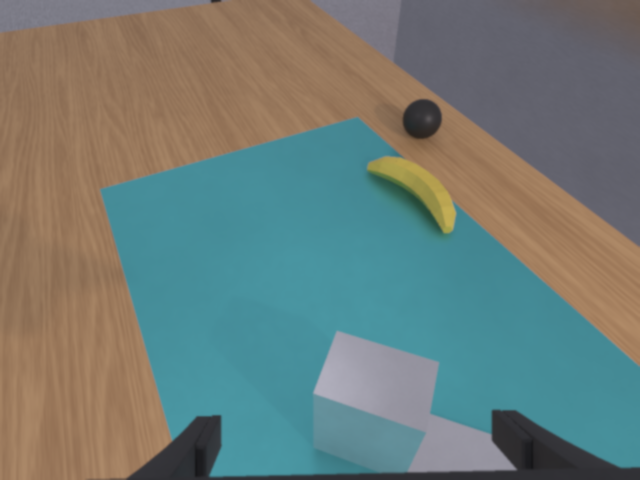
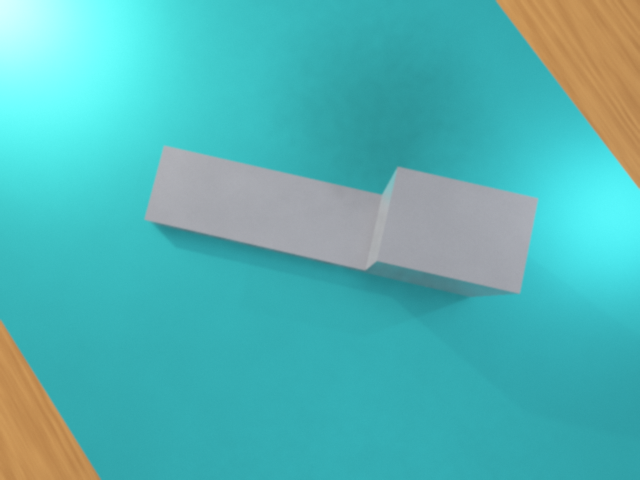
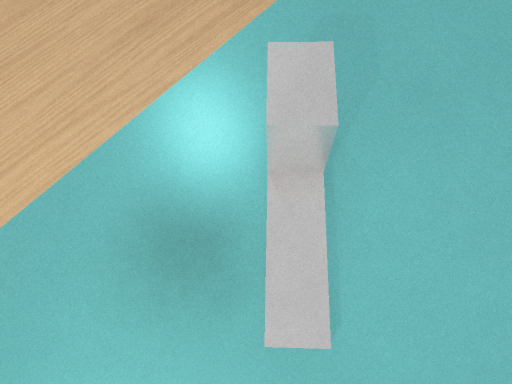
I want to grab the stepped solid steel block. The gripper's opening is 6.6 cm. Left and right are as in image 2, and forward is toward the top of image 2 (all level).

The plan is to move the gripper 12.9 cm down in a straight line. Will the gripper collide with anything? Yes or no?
No
